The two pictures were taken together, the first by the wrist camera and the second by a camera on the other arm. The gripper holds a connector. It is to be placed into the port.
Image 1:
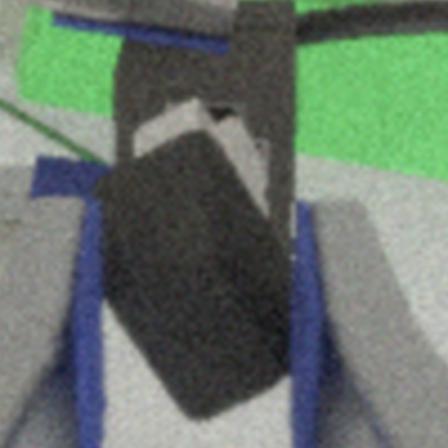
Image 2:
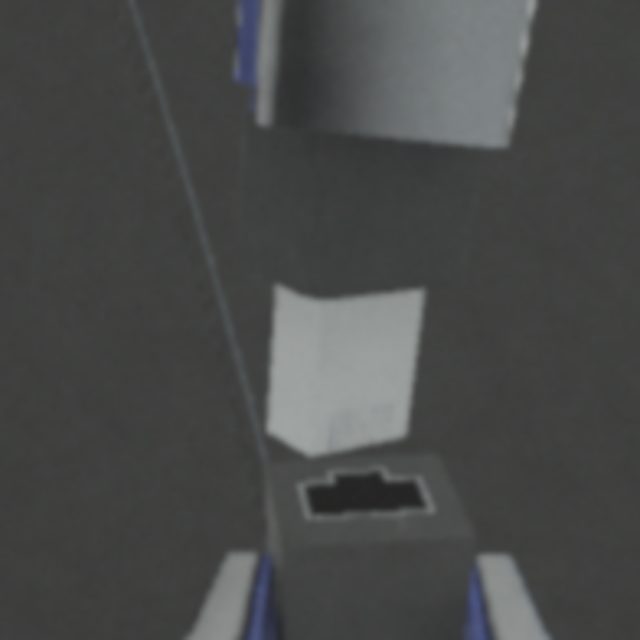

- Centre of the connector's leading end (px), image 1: (197, 162)
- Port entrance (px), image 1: (204, 166)
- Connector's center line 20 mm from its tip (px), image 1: (197, 263)
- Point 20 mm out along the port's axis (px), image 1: (196, 243)
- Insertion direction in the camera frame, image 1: [0.02, -0.47, 0.88]
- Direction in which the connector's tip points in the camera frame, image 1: [-0.01, -0.55, 0.84]
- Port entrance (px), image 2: (365, 497)
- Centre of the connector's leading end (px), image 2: (337, 435)
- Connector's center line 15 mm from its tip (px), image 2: (352, 274)
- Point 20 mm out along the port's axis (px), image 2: (368, 297)
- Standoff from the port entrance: 7 mm
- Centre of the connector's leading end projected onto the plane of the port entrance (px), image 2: (337, 501)
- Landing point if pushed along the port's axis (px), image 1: (200, 138)

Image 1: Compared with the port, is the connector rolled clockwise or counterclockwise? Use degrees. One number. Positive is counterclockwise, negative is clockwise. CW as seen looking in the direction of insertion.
30

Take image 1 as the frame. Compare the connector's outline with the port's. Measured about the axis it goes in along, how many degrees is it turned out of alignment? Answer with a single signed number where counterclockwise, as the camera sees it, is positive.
+30 degrees

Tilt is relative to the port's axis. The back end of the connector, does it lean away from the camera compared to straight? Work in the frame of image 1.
Yes

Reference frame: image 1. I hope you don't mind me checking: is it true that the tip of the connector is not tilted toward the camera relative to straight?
No

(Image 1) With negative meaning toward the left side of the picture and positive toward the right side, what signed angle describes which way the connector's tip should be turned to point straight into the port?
+3°

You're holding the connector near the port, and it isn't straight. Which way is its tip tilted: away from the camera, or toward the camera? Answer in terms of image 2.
toward

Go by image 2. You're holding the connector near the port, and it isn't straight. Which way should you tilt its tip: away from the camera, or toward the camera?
away
